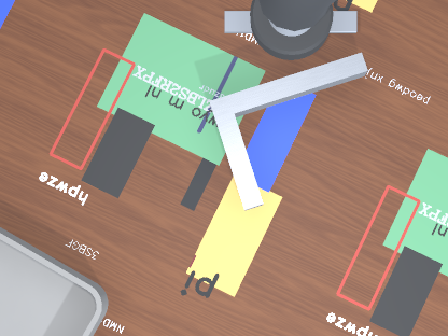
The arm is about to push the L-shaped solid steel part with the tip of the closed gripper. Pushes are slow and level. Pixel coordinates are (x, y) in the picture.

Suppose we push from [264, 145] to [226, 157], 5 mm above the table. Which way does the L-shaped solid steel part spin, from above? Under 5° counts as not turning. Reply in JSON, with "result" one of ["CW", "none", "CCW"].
{"result": "CW"}
